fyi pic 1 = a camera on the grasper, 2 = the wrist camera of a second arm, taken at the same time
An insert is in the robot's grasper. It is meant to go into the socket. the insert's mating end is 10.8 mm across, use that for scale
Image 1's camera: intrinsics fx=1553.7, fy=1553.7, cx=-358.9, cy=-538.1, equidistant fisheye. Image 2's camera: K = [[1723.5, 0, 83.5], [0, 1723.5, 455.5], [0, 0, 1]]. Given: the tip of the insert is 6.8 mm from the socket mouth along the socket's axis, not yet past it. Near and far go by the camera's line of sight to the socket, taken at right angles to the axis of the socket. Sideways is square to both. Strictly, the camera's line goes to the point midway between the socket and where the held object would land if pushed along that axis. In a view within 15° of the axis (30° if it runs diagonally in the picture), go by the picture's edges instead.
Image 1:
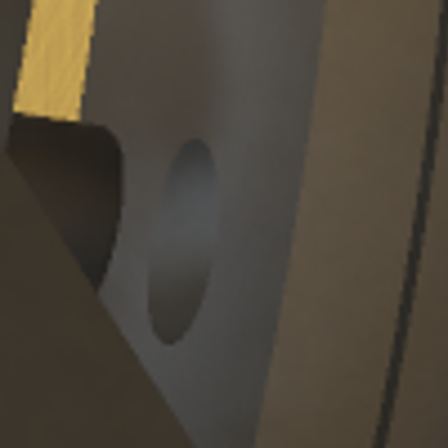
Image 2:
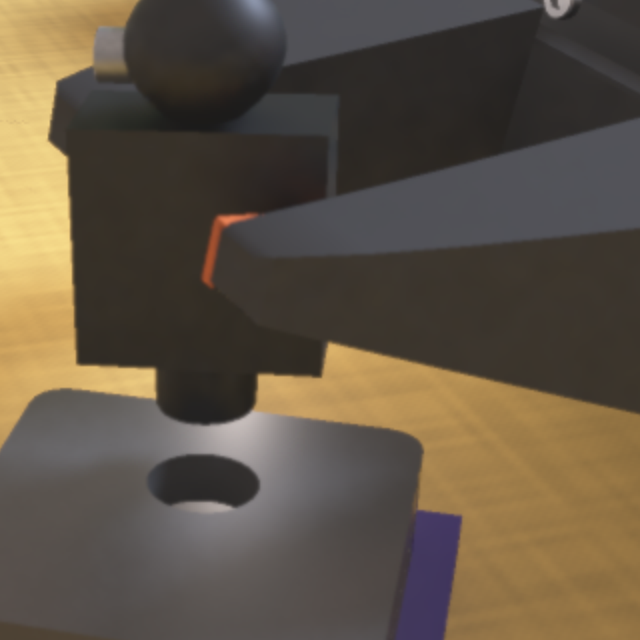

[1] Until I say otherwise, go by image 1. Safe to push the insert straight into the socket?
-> Not yet. Swing the insert's rear end 2° toward the bottom of the picture, pivoting on its tip. Move the insert 4.9 mm further from the camera. Then guide it straight in.
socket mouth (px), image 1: [181, 241]
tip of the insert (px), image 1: [89, 225]
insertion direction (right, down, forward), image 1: [0.98, 0.16, -0.10]
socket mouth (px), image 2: [203, 482]
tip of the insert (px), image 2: [206, 403]
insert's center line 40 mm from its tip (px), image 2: [204, 29]
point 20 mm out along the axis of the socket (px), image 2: [209, 311]
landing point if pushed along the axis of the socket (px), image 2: [204, 458]
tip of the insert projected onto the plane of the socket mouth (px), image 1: [210, 235]
